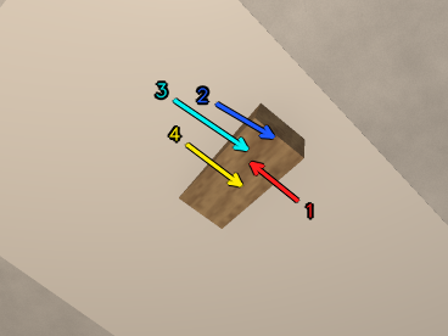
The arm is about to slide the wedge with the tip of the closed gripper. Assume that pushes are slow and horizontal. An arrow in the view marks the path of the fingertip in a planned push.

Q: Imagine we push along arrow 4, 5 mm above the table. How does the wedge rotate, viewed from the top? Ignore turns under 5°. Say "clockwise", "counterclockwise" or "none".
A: counterclockwise
